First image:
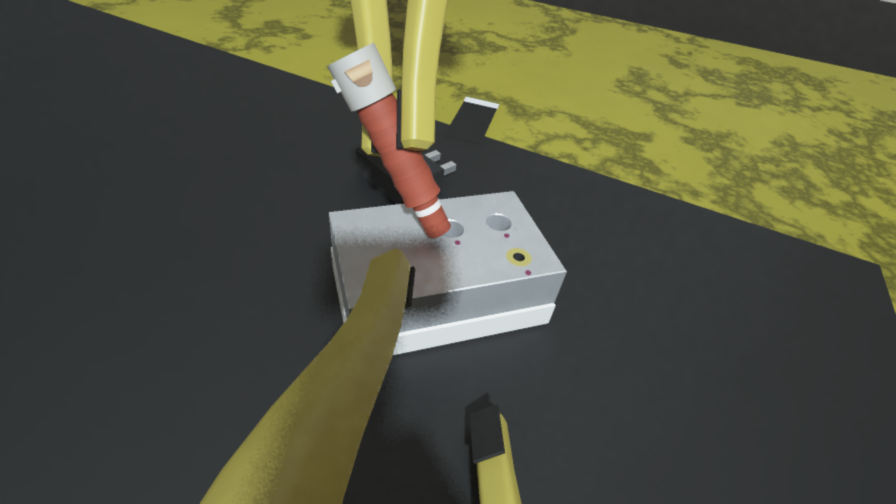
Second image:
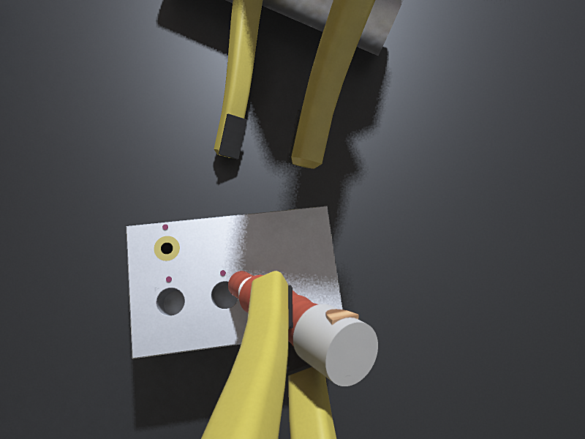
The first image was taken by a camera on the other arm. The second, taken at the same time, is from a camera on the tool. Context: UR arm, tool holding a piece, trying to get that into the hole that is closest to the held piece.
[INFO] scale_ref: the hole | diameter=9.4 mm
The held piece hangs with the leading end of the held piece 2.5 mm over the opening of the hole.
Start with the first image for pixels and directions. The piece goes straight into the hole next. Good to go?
Not yet. Tilt the piece's upper end 30.7° right and 14.2° toward the camera, pivoting on its tip. Shift the piece 3.9 mm right and 5.0 mm away from the camera. Then guide it straight in.
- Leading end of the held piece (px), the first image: (439, 231)
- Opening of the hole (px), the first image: (450, 228)
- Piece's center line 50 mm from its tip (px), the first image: (370, 93)
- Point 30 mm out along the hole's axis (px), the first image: (460, 156)
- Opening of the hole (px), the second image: (225, 295)
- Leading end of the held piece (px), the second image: (239, 283)
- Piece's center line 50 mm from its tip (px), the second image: (323, 335)
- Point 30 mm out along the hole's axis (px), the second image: (219, 287)
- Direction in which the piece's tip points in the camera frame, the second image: [-0.52, -0.14, 0.85]
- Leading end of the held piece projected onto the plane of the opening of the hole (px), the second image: (239, 284)
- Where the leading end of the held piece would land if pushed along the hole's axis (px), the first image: (438, 236)
